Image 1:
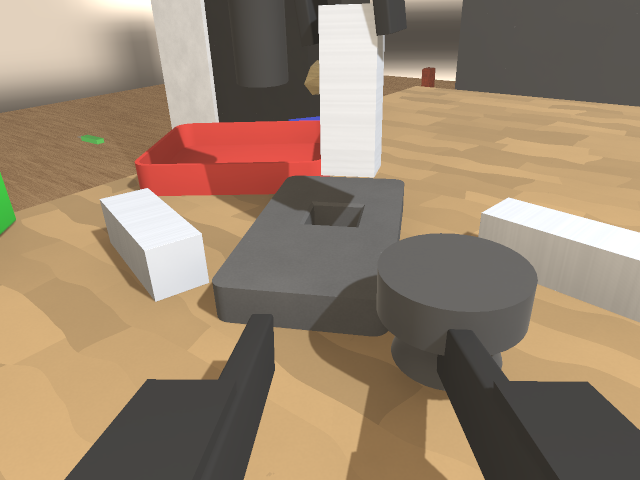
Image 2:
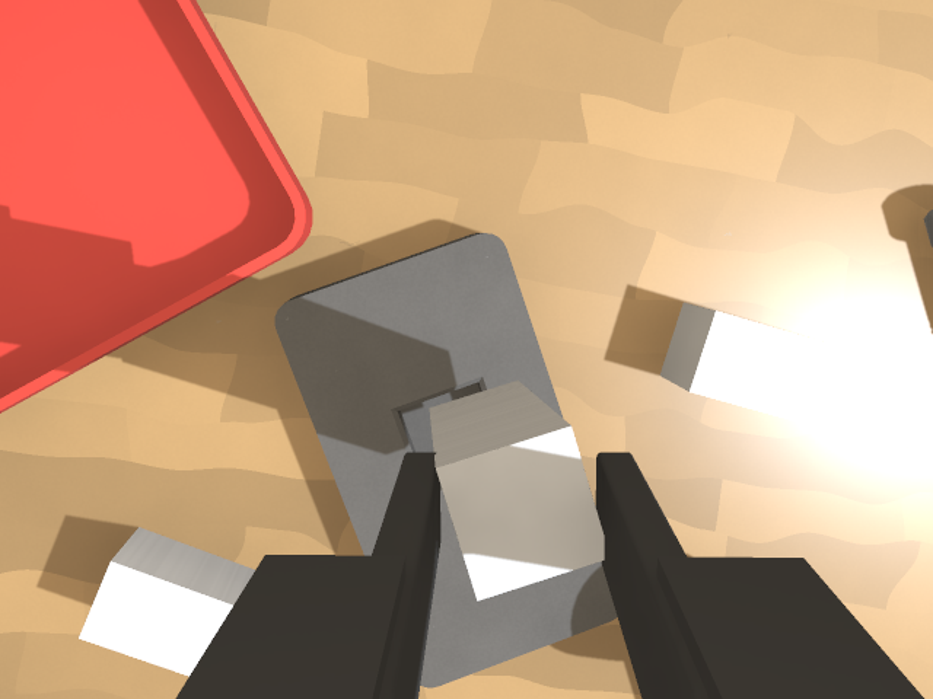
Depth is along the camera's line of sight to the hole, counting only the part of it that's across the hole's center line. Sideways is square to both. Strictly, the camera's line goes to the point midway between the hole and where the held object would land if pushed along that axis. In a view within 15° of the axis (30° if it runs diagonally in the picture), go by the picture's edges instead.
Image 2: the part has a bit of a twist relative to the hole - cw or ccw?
cw

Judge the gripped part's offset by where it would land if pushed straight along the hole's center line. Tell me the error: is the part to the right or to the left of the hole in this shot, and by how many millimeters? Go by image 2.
To the right, 7.8 millimeters

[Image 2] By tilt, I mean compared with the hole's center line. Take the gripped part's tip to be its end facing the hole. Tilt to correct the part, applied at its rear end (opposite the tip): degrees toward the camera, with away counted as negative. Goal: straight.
-5°

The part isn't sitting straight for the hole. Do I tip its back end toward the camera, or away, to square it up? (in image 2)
Away

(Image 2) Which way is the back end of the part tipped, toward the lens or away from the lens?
Toward the lens

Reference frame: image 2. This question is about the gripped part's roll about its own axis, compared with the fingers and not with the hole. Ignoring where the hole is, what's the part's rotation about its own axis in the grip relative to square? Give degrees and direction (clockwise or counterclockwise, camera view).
17° counterclockwise

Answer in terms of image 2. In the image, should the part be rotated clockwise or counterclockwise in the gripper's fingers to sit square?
clockwise

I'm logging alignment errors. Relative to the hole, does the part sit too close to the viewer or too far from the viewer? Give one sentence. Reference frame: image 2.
It sits too close to the viewer.

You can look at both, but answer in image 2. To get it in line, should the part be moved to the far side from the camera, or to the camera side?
To the far side from the camera, 2.4 mm.

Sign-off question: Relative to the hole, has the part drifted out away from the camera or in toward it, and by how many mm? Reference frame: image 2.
In toward the camera, 2.4 mm
